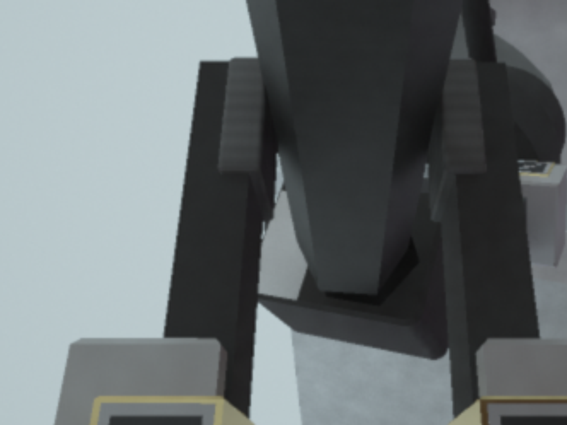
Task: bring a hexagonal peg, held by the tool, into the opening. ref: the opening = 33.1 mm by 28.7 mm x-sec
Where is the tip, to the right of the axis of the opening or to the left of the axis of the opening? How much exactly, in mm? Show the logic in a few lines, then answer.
Tip at [351, 246], opening at [365, 254]
Gap along the axis ≈ 5.0 mm
Pushed straight in, it lands at [357, 253]
Its miss has a component of 8.3 px left
Scale that way ≈ 3.31 px/mm
Offset = 8.3 / 3.31 = 2.5 mm
=> left, 2.5 mm
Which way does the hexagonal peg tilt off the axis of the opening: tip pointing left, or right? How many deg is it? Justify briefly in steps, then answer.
Tip at [351, 246]
50 mm back along its center line: [352, 171]
If it were straight, that would be at [281, 156]
The difference has a component of 67.7 px right
At about 4.24 px/mm, that's 67.7 / 4.24 = 16.0 mm
Its back end leans asin(16.0 / 50) = 19° that way, so its tip points left
=> left, 19 deg
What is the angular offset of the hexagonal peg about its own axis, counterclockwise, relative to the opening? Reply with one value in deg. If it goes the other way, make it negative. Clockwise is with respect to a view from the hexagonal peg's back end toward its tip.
11
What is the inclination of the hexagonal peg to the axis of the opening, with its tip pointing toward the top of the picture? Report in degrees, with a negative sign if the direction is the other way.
6
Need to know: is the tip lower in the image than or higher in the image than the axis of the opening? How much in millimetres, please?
higher, 0.6 mm
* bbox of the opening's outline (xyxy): [316, 207, 417, 305]
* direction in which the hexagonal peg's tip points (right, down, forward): [-0.01, 0.48, 0.88]
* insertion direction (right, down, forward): [0.32, 0.54, 0.78]
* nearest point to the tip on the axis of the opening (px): [360, 247]
